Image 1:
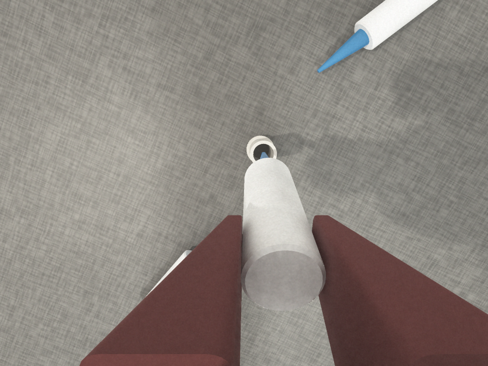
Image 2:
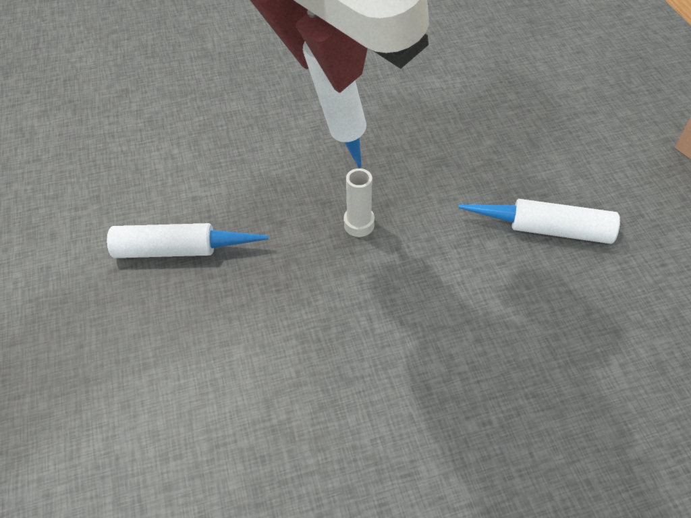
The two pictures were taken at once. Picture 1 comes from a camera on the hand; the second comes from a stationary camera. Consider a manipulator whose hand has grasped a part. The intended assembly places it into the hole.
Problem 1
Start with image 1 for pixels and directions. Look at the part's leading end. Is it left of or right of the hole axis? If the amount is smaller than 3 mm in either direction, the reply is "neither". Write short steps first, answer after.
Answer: Tip at (263, 153), hole at (263, 154)
Gap along the axis ≈ 8.7 mm
Pushed straight in, it lands at (262, 152)
Its miss has a component of 0.7 px left
Scale that way ≈ 1.76 px/mm
Offset = 0.7 / 1.76 = 0.4 mm
Final answer: neither

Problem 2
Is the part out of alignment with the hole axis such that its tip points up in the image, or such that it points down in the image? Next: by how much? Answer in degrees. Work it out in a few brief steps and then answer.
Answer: Tip at (263, 153)
50 mm back along its center line: (270, 194)
If it were straight, that would be at (271, 165)
The difference has a component of 29.8 px down in the image
At about 2.65 px/mm, that's 29.8 / 2.65 = 11.2 mm
Its tail end leans asin(11.2 / 50) = 13° that way, so its tip points up in the image
Final answer: 13 degrees up

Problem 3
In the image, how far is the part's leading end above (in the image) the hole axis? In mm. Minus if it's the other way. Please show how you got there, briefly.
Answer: Tip at (263, 153), hole at (263, 154)
Gap along the axis ≈ 8.7 mm
Pushed straight in, it lands at (262, 152)
Its miss has a component of 1.5 px up in the image
Scale that way ≈ 1.76 px/mm
Offset = 1.5 / 1.76 = 0.9 mm
Final answer: 0.9
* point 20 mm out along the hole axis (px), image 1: (265, 157)
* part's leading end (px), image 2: (359, 166)
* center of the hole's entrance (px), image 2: (359, 177)
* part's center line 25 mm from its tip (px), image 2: (351, 139)
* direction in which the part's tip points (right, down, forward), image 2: [0.19, 0.46, 0.87]
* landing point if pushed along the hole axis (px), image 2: (359, 176)
